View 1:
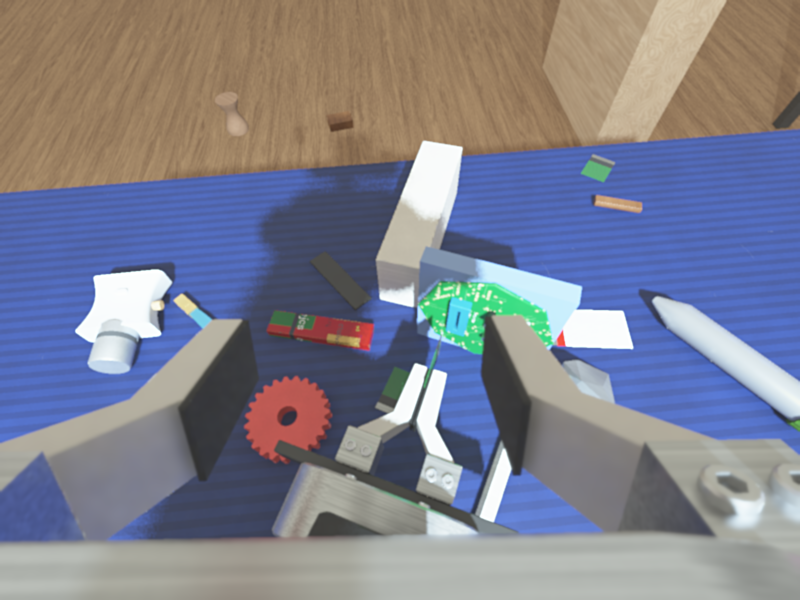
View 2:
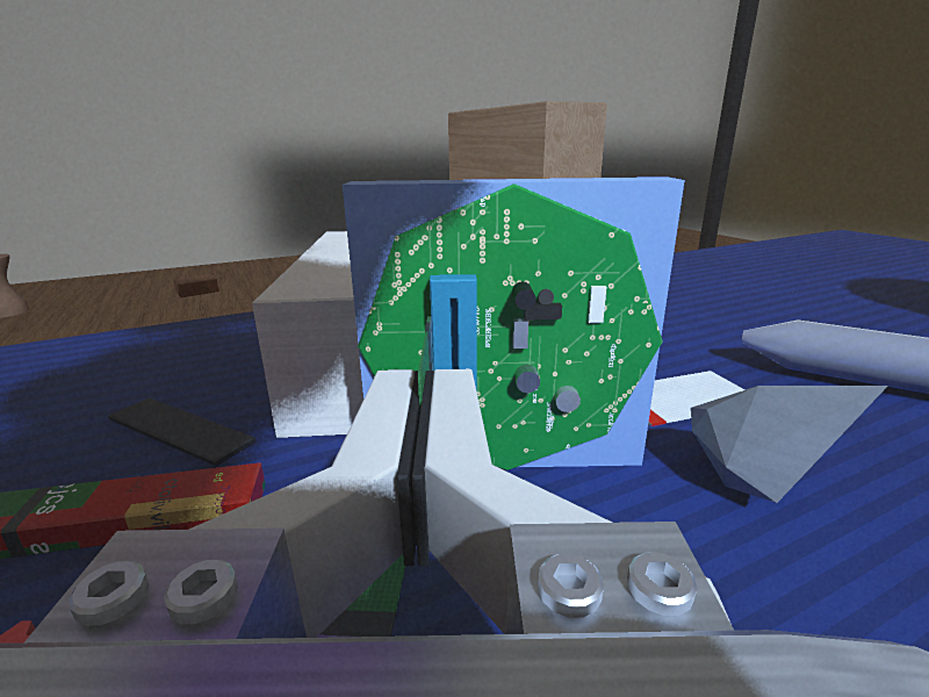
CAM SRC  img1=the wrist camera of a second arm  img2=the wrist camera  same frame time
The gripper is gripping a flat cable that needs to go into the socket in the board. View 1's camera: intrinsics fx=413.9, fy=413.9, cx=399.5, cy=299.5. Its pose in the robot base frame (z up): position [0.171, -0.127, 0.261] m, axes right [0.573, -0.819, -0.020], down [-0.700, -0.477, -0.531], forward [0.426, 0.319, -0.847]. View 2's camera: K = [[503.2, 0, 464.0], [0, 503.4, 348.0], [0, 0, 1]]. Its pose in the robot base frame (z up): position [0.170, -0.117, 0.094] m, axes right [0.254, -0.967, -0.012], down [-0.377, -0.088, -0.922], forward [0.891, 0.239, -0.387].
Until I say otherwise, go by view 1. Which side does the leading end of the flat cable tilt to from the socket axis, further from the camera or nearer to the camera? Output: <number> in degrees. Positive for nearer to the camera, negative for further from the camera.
-2

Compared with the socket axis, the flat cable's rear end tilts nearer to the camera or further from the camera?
Nearer

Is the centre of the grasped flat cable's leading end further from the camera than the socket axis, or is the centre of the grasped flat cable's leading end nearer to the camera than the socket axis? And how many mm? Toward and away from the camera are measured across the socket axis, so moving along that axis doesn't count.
Nearer, 1.7 mm

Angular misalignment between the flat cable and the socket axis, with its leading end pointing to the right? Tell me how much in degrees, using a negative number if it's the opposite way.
0

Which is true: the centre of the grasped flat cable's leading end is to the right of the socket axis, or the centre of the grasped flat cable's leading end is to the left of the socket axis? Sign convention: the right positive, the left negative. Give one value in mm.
-5.2

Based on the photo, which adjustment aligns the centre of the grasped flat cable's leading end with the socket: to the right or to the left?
Right
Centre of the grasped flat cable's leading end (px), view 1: (440, 343)
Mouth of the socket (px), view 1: (457, 321)
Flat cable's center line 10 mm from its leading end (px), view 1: (435, 358)
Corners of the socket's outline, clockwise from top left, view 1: (457, 311), (460, 312), (456, 330), (453, 329)
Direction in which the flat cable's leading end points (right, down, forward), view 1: [0.33, -0.78, 0.53]
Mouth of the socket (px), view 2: (454, 340)
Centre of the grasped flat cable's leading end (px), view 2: (431, 362)
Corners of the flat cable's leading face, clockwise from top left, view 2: (427, 317), (431, 317), (434, 404), (431, 404)
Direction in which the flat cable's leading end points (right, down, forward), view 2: [-0.01, -0.35, 0.94]
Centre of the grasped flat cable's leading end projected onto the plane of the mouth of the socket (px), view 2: (434, 333)
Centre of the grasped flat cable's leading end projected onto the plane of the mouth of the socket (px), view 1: (449, 317)
